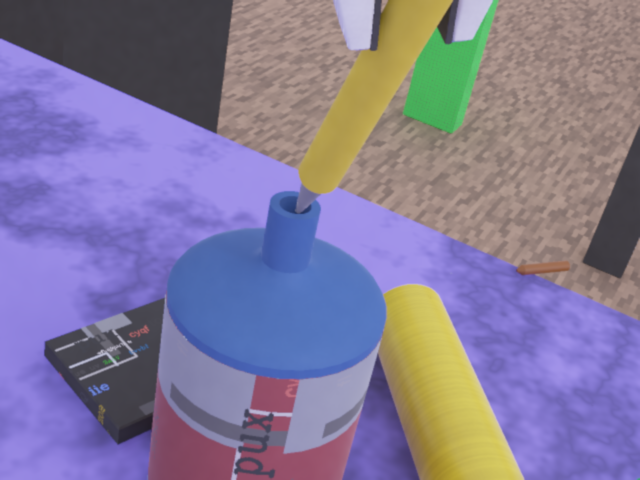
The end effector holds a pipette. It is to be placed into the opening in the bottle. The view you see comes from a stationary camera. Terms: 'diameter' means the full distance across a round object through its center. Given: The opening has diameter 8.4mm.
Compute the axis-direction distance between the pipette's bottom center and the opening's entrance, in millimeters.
0.5 mm
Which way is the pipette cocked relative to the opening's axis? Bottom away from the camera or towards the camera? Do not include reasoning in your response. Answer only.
away
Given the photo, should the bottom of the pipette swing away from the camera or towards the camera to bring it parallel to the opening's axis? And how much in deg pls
towards, 24 degrees
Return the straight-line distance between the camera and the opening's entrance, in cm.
23.2 cm
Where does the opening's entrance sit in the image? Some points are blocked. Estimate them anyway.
(295, 204)
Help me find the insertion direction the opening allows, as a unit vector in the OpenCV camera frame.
[-0.17, 0.81, 0.56]
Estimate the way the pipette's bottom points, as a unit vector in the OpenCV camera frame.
[-0.31, 0.47, 0.83]
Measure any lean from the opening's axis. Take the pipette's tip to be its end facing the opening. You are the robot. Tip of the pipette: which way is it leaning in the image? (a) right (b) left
b
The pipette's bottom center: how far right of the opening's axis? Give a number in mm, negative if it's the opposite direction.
1.0
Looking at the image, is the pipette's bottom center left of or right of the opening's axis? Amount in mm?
right, 1.0 mm
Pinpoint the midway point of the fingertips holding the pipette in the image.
(405, 34)
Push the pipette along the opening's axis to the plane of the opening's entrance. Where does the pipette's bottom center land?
(298, 212)
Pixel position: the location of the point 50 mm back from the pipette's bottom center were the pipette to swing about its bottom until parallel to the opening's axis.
(334, 22)
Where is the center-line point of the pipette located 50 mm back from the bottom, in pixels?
(368, 90)
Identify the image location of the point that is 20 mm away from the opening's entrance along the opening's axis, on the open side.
(308, 135)
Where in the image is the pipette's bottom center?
(298, 210)
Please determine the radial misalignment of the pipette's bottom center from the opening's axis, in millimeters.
3.4 mm
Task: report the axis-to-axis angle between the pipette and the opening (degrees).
26 degrees
